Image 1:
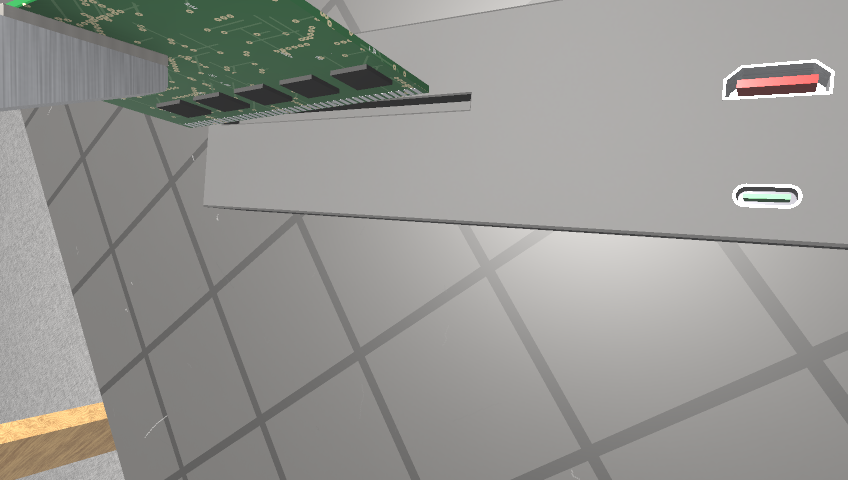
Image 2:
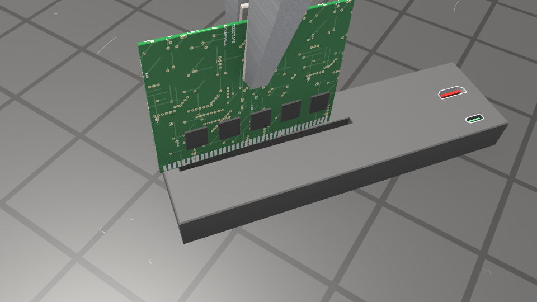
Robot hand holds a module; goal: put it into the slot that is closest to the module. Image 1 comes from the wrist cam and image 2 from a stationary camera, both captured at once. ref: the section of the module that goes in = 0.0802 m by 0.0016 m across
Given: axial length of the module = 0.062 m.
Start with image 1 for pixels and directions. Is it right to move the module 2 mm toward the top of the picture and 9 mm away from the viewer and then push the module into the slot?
No. That move goes the wrong way. Tilt the module's rear end 4° toward the bottom of the picture, pivoting on its leading end. Twist it 4° clockwise, as seen from its rear end. Move the module 2 mm toward the top of the picture and 9 mm toward the viewer. Then slide it straight in.
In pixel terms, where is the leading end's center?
(294, 110)
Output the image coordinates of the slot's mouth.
(327, 111)
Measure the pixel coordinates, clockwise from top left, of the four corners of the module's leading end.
(195, 122), (422, 87), (422, 94), (195, 127)
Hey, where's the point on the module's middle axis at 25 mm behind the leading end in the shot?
(216, 77)
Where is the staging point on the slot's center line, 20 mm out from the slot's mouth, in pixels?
(266, 91)
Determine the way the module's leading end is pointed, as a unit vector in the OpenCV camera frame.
[0.49, 0.09, 0.87]
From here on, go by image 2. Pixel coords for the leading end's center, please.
(249, 144)
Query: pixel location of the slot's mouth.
(269, 142)
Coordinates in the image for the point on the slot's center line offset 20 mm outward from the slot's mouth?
(271, 112)
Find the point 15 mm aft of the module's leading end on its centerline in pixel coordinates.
(250, 119)
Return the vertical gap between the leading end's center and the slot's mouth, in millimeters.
2
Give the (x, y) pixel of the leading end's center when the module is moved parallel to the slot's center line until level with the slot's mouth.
(249, 147)
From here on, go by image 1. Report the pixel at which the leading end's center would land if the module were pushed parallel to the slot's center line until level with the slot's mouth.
(300, 112)
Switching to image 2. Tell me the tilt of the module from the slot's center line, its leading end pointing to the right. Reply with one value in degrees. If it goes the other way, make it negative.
-1
